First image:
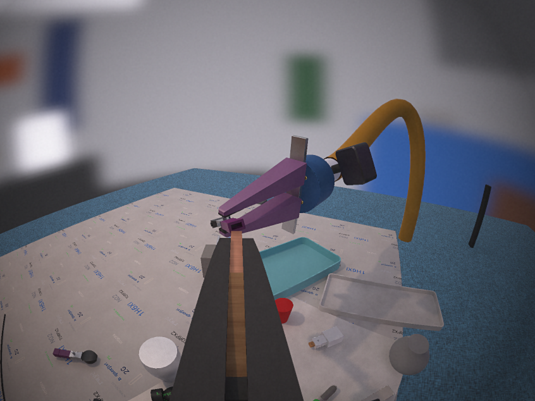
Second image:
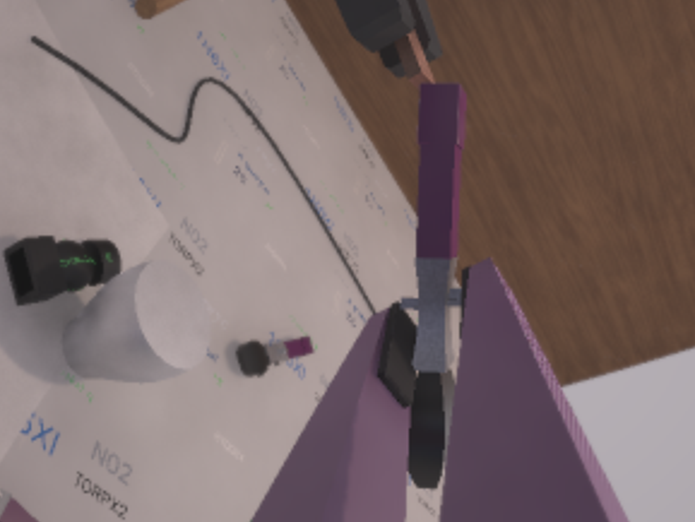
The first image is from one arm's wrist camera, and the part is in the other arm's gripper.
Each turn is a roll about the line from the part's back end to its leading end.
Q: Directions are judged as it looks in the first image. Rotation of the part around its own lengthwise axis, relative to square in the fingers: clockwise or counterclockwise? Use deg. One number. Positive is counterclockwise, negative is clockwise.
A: 9
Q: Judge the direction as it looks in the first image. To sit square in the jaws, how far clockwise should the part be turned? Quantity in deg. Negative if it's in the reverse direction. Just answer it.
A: 9
